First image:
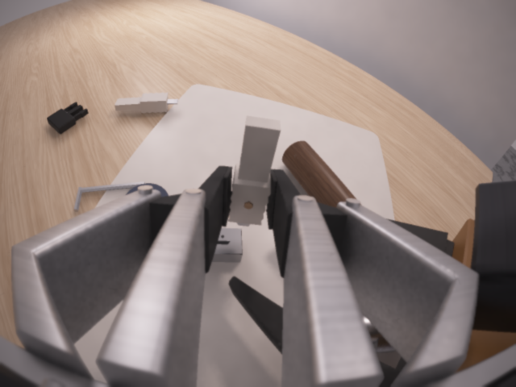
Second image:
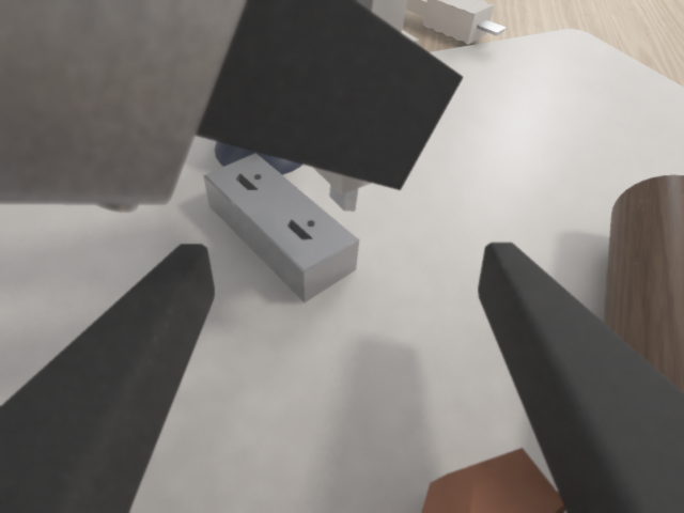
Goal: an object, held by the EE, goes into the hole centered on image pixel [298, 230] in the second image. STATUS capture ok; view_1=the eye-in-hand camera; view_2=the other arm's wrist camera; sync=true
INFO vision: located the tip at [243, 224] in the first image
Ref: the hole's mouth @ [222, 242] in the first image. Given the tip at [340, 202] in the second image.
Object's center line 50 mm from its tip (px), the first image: [256, 154]
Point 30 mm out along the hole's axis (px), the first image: [225, 214]
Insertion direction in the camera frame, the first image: [-0.17, 0.62, 0.77]
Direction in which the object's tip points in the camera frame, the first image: [-0.15, 0.66, 0.73]
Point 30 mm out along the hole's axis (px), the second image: [296, 129]
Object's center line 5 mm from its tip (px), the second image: [342, 184]
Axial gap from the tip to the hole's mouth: 0.015 m
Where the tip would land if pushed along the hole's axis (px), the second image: [337, 248]
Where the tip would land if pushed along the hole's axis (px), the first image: [240, 237]
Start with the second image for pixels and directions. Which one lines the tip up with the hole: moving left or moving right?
Left
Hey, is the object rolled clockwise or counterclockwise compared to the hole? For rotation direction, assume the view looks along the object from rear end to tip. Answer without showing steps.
Clockwise
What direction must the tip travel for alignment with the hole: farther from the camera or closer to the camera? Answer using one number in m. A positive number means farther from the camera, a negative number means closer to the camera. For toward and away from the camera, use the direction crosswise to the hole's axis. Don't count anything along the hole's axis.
0.006
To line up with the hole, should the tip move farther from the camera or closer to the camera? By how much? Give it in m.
Farther, 0.006 m
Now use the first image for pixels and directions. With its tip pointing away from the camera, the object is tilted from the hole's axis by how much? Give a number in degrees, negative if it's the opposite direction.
-3
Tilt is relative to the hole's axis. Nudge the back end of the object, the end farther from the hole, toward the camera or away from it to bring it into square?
Toward the camera
